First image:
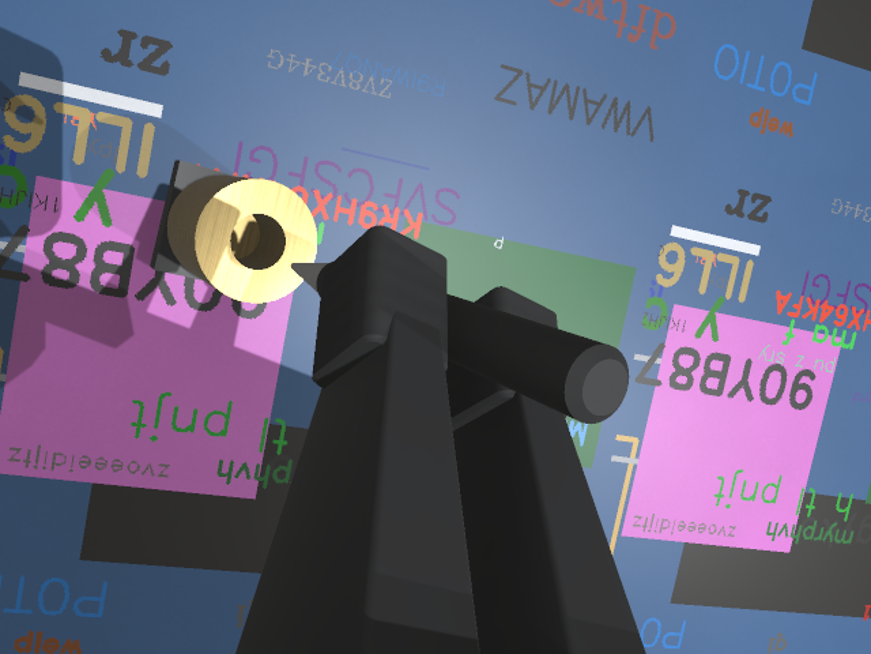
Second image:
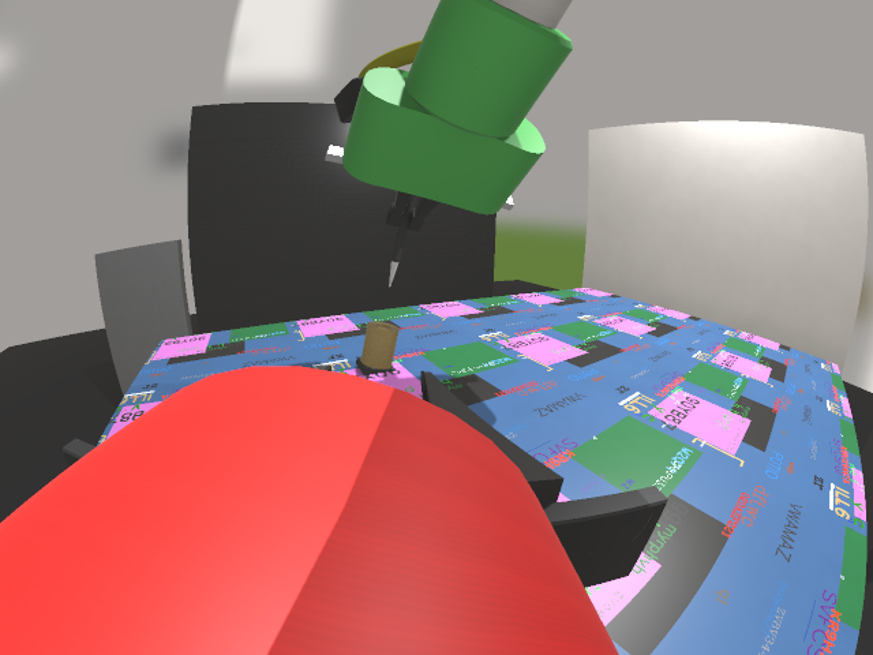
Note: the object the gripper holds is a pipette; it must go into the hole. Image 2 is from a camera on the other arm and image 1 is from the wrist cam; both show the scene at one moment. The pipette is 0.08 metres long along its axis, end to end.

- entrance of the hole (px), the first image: (258, 241)
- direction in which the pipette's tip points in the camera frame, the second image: [-0.23, 0.96, 0.19]
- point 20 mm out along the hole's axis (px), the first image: (288, 252)
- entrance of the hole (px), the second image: (383, 325)
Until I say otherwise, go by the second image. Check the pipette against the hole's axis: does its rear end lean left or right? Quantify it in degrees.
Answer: 0 degrees
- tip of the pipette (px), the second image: (389, 286)
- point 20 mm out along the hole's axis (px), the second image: (388, 301)
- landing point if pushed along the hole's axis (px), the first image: (245, 247)
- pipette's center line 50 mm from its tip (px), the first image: (432, 320)
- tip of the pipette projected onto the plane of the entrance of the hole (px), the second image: (381, 326)
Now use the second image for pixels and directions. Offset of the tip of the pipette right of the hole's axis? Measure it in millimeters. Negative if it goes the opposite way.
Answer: -2
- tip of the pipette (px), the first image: (293, 266)
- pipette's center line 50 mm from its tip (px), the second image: (403, 223)
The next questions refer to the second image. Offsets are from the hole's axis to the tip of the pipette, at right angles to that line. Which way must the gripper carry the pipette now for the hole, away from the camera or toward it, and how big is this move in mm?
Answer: Away from the camera, 2 mm.
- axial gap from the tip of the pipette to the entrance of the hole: 31 mm
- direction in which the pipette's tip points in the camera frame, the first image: [-0.47, -0.19, 0.86]
